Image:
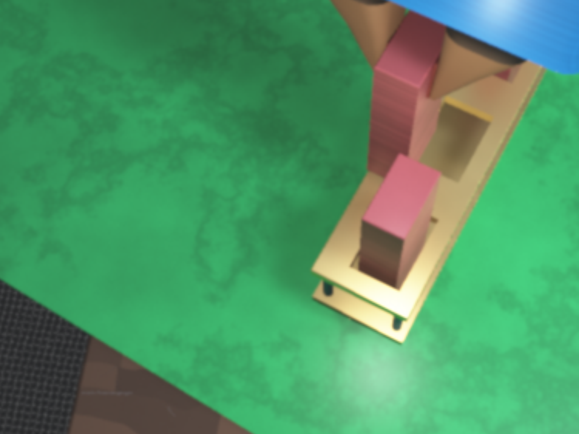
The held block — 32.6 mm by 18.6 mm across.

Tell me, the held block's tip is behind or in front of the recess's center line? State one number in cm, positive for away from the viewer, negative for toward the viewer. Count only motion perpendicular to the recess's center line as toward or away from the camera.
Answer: -1.14
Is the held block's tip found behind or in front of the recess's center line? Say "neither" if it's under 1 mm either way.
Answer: in front
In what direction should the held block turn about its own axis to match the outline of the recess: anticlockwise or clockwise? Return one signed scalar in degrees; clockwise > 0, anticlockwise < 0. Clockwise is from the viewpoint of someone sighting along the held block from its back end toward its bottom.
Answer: 0
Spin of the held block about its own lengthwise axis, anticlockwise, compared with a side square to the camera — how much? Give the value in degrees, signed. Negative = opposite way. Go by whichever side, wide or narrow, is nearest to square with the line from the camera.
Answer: -20
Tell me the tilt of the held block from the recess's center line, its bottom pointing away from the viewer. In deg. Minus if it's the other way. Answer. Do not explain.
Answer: 0
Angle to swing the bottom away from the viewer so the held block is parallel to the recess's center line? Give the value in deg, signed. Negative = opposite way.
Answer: 0
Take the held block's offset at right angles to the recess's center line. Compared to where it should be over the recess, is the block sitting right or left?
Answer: left
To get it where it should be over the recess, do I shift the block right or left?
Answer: right
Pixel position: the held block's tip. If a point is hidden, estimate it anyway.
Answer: (401, 150)
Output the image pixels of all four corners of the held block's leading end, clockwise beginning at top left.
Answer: (399, 115), (433, 131), (403, 186), (368, 169)
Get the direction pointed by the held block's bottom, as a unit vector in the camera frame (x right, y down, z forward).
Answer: [0.03, 0.37, 0.93]
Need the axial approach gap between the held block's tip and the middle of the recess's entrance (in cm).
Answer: 0.12 cm
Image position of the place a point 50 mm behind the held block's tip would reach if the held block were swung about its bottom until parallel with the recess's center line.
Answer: (409, 93)
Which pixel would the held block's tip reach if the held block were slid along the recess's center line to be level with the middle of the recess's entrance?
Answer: (401, 151)
